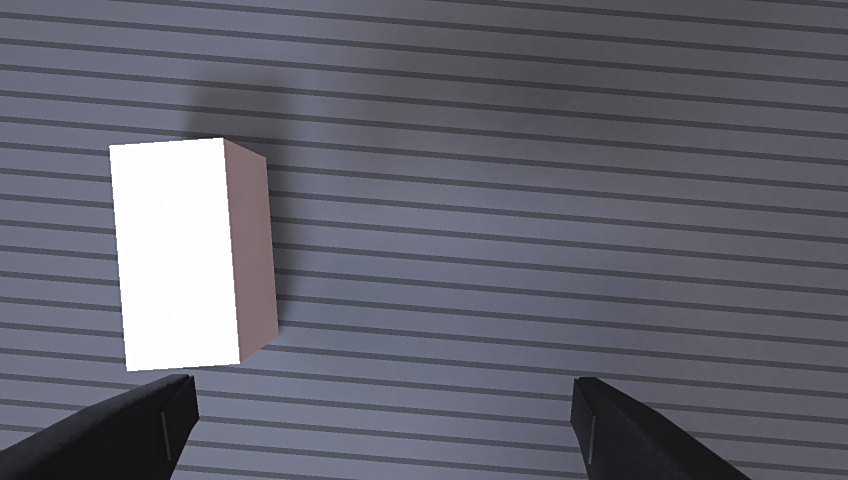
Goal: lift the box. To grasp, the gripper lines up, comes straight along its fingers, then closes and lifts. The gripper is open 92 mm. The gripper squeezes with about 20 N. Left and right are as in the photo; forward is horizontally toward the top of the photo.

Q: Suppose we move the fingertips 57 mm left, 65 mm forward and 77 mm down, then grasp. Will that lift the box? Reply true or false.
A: true

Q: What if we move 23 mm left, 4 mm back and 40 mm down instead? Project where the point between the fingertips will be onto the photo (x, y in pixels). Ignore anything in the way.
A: (323, 371)

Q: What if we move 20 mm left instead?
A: (304, 398)
